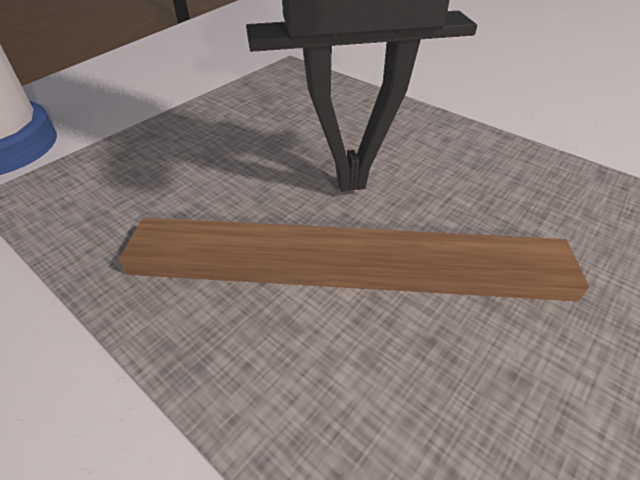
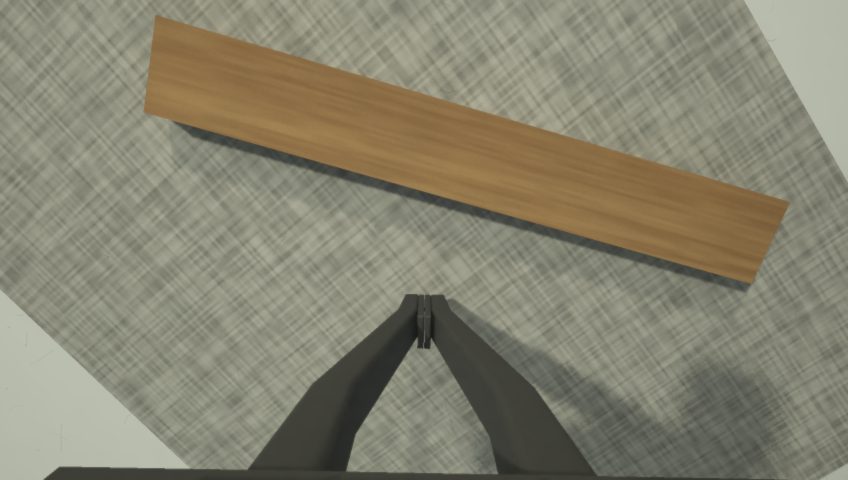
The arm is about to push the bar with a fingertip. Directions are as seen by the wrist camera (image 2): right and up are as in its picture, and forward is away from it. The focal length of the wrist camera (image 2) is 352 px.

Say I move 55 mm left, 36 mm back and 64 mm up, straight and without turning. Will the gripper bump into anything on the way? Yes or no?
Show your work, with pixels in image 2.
Path of the gripper's tip: (424, 308) to (266, 145)
Height above the table: 7 mm to 31 mm
Nothing is in the way.
Answer: No
